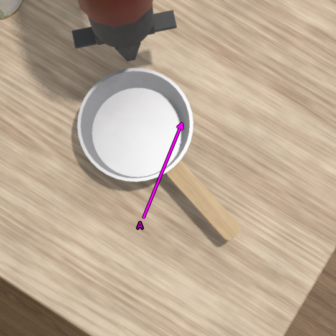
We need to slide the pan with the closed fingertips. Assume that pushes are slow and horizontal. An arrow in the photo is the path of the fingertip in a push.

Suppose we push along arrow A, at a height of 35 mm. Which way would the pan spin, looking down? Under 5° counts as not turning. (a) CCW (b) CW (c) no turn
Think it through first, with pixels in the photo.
The push goes from [143, 217] to [181, 123].
In the photo, it goes mostly up.
The center of mass is at [140, 134].
The push's line passes right of the center of mass.
Pushing up, right of the center of mass, turns it counterclockwise.
Answer: a
